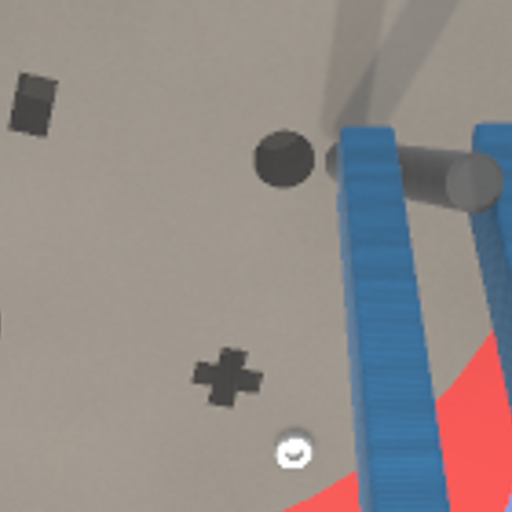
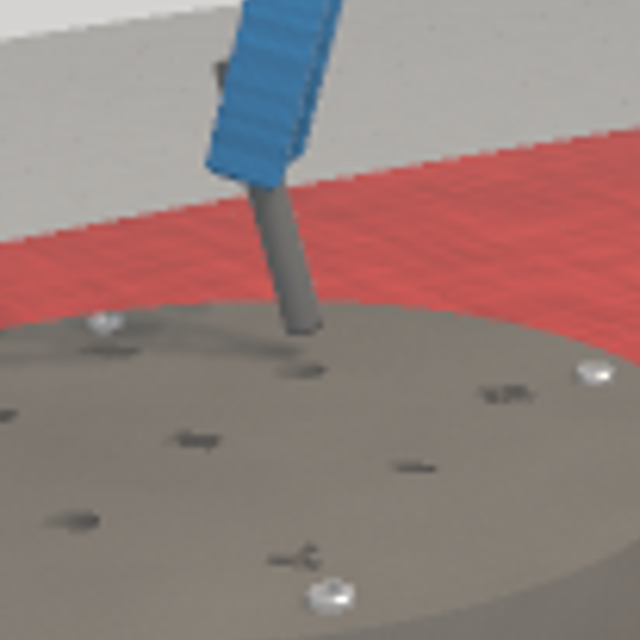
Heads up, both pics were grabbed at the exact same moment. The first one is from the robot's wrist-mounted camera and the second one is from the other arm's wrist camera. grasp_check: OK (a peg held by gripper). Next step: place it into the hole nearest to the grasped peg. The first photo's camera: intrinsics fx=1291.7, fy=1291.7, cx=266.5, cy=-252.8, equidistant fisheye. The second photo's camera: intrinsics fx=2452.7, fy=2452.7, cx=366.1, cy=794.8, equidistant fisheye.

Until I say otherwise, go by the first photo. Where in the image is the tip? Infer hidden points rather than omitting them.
(346, 162)
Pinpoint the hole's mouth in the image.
(284, 159)
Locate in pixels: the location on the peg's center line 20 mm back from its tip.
(404, 171)
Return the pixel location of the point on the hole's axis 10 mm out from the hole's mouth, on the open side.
(292, 188)
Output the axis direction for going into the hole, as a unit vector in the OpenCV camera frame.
[-0.07, -0.01, 1.00]
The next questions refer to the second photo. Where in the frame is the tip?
(305, 333)
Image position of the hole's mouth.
(299, 370)
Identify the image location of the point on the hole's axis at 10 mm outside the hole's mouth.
(296, 299)
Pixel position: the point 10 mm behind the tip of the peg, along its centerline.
(286, 262)
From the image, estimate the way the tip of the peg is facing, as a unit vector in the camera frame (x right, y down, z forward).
[0.26, 0.93, 0.25]
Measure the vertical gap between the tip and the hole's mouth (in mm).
3.2
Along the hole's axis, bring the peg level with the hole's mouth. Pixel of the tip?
(306, 355)
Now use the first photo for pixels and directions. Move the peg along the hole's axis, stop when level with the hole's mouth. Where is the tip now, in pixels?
(342, 153)
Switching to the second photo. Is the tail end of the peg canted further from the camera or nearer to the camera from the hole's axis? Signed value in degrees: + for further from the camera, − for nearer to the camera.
13
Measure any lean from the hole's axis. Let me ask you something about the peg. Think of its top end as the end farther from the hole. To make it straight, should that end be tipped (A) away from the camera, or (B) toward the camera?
B
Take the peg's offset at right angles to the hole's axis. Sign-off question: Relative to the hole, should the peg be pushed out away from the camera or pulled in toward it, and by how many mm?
In toward the camera, 6.7 mm
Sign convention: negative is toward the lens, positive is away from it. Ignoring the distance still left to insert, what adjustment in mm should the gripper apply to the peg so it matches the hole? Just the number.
-6.7
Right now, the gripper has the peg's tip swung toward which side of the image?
Right
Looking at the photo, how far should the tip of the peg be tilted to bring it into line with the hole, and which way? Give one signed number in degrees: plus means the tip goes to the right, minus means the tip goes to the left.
-13°
